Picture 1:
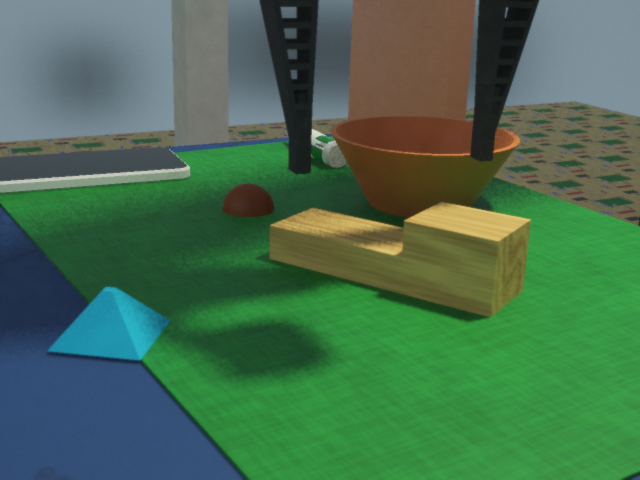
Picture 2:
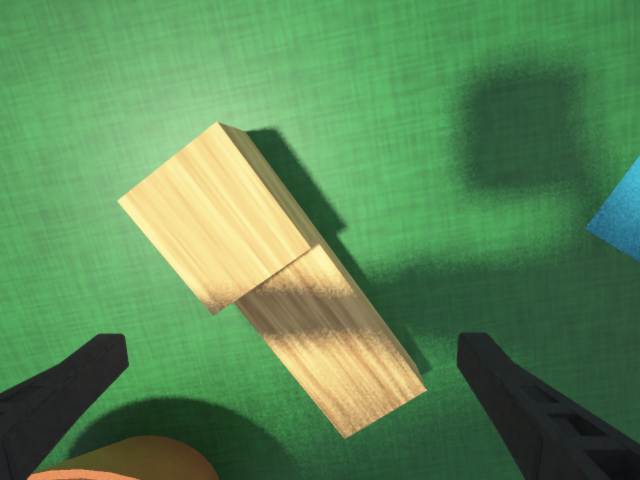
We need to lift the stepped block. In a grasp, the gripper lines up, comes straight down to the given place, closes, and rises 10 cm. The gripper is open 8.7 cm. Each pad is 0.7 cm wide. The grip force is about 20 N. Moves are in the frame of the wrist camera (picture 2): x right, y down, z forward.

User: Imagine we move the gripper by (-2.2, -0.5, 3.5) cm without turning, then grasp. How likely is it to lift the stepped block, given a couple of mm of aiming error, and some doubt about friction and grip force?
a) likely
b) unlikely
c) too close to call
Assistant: b

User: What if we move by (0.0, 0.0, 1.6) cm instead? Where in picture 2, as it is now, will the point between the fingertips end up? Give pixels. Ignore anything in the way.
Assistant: (294, 333)

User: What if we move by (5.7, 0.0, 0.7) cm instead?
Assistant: (493, 342)
